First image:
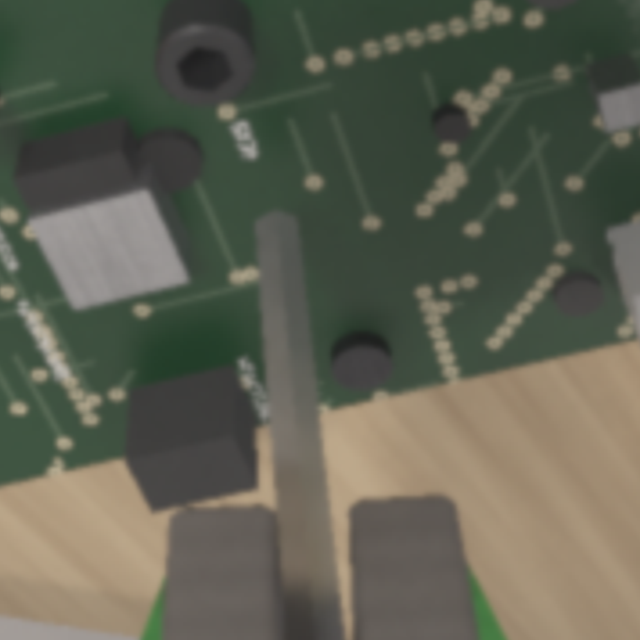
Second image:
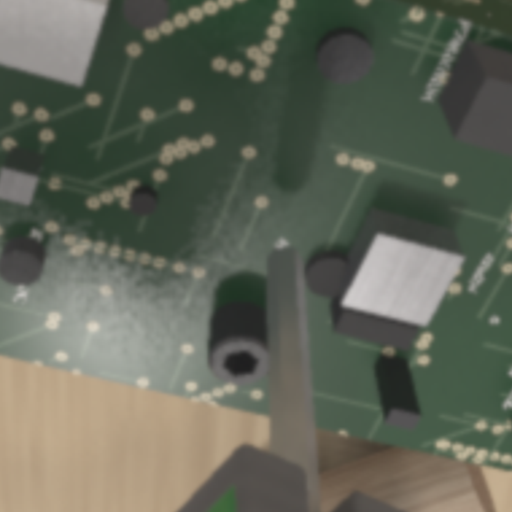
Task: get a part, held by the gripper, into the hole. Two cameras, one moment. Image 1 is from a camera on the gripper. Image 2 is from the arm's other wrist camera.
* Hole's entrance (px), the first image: [204, 69]
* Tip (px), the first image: [276, 226]
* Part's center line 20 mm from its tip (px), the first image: [296, 443]
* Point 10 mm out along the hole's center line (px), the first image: [200, 157]
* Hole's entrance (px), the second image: [240, 363]
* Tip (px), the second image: [284, 257]
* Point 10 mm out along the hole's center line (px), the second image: [242, 439]
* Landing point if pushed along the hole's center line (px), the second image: [284, 256]
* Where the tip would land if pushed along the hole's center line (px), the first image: [276, 224]

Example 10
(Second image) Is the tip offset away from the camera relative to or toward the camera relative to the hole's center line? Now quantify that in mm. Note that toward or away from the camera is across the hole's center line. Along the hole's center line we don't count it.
16 mm toward

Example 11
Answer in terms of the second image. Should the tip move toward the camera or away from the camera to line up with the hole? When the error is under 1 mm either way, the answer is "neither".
Away

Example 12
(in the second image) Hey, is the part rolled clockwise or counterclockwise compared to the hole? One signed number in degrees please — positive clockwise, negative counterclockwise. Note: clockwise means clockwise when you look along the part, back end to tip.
14

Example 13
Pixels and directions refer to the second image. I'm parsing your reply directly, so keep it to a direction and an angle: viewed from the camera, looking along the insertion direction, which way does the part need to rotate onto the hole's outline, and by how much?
counterclockwise 14°

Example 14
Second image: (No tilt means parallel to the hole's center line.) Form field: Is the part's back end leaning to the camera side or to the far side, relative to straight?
The back end leans 2° to the camera side.

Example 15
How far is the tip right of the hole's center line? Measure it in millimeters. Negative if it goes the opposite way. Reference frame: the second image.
6

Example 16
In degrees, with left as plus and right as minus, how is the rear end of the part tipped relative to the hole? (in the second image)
+2°
